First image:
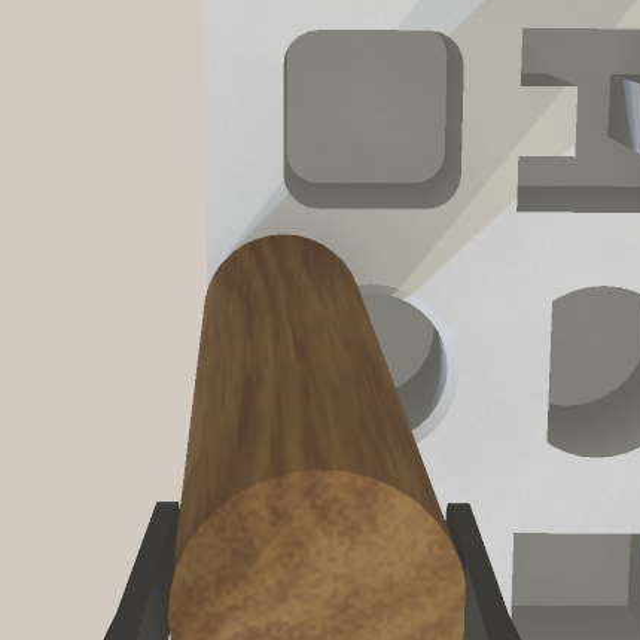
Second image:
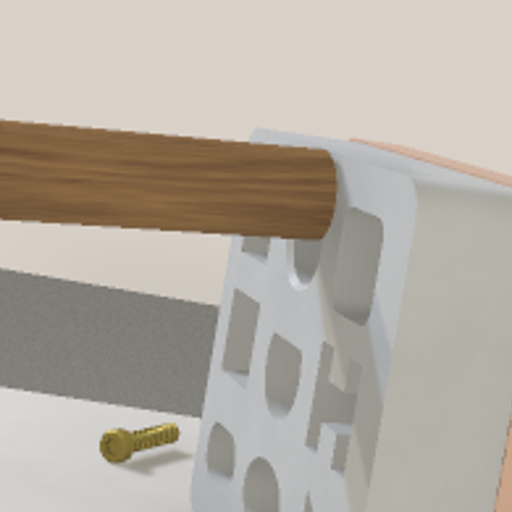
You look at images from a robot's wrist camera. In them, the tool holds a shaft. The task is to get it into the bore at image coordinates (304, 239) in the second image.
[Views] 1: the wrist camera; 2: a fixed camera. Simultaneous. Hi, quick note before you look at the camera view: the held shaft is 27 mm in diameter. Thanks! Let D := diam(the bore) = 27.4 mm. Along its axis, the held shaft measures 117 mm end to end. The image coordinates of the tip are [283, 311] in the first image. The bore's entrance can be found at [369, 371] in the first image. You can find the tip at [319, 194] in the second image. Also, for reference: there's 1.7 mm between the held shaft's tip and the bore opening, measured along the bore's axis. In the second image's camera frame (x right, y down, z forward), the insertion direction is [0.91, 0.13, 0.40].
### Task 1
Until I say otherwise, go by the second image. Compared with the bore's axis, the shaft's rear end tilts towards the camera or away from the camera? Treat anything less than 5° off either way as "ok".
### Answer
ok

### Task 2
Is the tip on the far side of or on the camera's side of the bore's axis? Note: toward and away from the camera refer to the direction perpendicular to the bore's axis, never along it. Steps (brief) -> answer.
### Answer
The second image: tip at [319, 194], bore at [304, 239]
The first image: tip at [283, 311], bore at [369, 371]
Let g be the gap along the axis, d the offset away from the second image's camera, and s the offset downward in the second image
s ≈ -13.8 mm
In the second image it looks -2.9 mm out along the axis: 0.94 g + 0.35 d + 0.01 s = -2.9
In the first image it looks -12.1 mm out along the axis: 0.28 g + 0.96 d + 0.03 s = -12.1
Solving: g = 1.8 mm, d = -12.7 mm
Answer: Camera's side

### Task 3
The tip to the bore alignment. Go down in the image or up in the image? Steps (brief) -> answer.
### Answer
Tip at [319, 194], bore at [304, 239]
Gap along the axis ≈ 1.7 mm
Pushed straight in, it lands at [325, 195]
Its miss has a component of 46.2 px up in the image
Scale that way ≈ 3.36 px/mm
Offset = 46.2 / 3.36 = 13.8 mm
Answer: Down
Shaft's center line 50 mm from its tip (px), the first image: [293, 397]
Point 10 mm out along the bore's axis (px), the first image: [372, 388]
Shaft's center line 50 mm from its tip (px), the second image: [153, 181]
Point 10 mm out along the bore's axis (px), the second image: [273, 235]
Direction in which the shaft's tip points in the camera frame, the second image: [0.91, 0.08, 0.40]
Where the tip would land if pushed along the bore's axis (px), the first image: [283, 309]
